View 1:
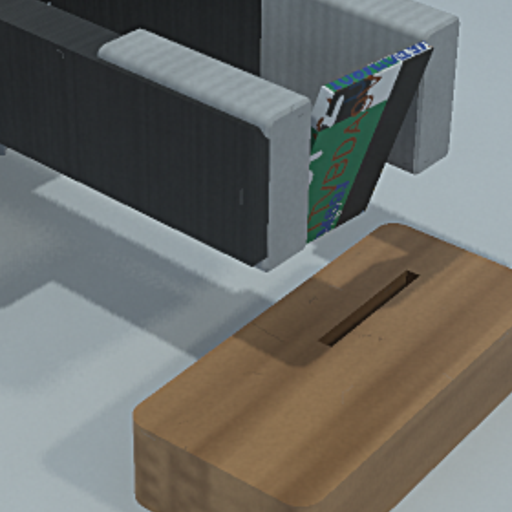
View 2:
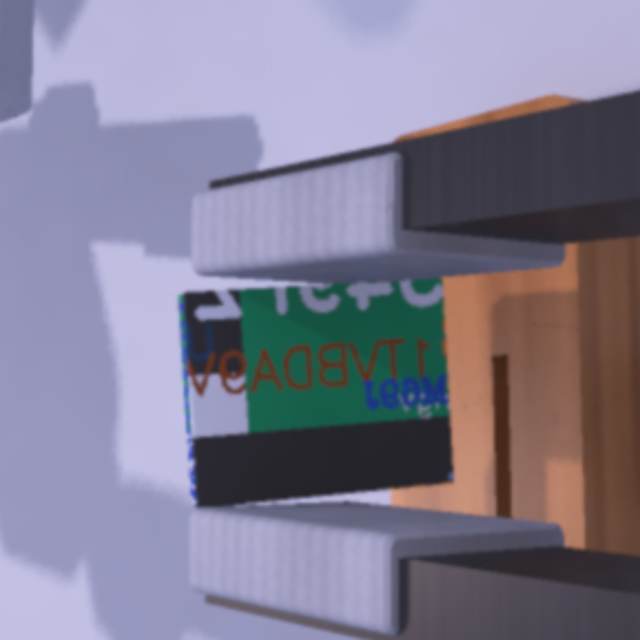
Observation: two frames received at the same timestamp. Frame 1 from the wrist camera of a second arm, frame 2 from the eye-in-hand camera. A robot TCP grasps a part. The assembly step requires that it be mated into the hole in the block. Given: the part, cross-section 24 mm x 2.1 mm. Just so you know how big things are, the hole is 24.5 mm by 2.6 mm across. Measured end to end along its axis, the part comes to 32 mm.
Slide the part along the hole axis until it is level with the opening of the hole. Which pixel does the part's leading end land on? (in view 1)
[309, 319]

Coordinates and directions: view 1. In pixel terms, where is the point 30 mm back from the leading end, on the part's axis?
[376, 77]

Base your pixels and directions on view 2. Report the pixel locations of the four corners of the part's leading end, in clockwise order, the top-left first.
[434, 278], [443, 277], [455, 483], [446, 481]

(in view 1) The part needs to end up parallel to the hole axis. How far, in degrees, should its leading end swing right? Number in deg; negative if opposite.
16

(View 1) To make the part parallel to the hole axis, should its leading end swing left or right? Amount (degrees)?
Right, 16°

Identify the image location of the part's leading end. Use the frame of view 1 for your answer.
[312, 234]

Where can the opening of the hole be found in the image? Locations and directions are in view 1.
[370, 307]

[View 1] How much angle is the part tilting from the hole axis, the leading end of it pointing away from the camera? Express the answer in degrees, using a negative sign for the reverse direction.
6

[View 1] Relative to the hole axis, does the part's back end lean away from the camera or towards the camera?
Towards

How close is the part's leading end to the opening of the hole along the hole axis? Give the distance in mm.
15.6 mm

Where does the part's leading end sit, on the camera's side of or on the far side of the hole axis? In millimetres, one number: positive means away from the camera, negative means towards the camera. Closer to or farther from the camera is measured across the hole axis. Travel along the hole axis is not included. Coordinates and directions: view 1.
-4.0

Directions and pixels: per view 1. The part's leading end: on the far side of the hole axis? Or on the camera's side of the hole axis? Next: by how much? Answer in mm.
Camera's side, 4.0 mm

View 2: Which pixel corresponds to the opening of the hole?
[502, 451]

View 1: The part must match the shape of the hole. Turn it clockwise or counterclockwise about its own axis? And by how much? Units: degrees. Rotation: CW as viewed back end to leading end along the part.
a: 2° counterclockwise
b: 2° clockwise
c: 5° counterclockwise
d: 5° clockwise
a

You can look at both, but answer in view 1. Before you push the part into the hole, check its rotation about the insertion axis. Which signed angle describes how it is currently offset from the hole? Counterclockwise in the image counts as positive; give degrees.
-2°

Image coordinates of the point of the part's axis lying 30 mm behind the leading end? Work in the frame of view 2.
[203, 399]

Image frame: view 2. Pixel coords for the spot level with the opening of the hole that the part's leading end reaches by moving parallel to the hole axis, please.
[535, 382]

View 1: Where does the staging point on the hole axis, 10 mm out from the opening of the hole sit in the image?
[373, 254]

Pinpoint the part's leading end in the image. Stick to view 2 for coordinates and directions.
[444, 380]

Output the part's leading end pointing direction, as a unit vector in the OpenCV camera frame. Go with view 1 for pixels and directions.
[-0.33, 0.76, 0.56]

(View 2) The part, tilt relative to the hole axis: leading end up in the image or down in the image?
Up

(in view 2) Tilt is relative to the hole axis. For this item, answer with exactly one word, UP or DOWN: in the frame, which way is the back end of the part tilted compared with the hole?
DOWN
